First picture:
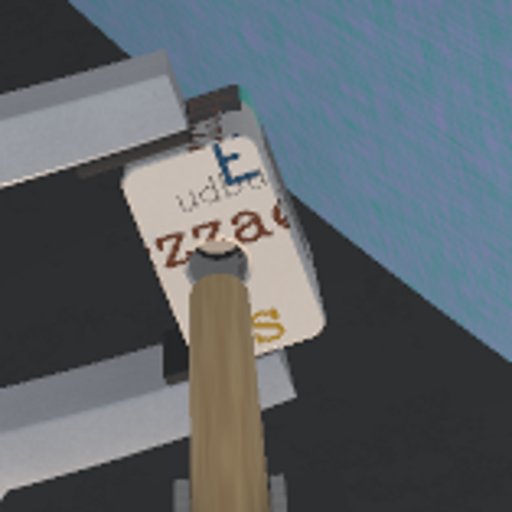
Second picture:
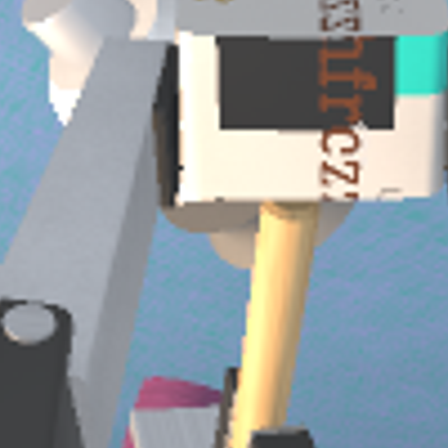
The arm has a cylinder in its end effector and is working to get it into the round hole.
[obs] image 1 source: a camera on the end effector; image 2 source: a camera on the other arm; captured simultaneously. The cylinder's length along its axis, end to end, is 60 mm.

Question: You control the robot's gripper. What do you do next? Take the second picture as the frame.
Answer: Swing the cylinder's back end 6° to the right, pivoting on its leading end. Shift the cylinder 1.6 mm to the right and 0.5 mm further from the camera. Then guide it straight in.

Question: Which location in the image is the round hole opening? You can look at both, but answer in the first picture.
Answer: (218, 266)

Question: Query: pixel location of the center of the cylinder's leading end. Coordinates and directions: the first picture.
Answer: (219, 294)

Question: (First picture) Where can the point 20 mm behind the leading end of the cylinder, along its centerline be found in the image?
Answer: (223, 373)

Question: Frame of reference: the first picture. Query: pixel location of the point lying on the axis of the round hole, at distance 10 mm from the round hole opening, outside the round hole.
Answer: (219, 295)

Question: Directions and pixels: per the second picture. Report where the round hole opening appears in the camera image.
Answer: (304, 166)

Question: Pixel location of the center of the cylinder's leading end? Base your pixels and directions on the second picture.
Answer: (292, 199)

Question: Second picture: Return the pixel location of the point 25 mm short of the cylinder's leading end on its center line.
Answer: (275, 319)

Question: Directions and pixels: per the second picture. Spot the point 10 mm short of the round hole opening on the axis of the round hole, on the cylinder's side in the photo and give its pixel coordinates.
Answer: (304, 218)

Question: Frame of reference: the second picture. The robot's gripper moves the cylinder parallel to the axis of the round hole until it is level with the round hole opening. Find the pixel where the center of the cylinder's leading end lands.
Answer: (292, 168)

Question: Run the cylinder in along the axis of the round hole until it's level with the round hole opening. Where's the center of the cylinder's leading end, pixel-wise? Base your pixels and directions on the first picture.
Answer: (218, 277)

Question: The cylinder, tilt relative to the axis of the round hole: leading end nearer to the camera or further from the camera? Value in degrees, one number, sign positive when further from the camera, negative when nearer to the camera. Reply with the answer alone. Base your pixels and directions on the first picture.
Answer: -6

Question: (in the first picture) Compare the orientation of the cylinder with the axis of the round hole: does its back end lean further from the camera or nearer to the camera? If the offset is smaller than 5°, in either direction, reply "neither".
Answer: further
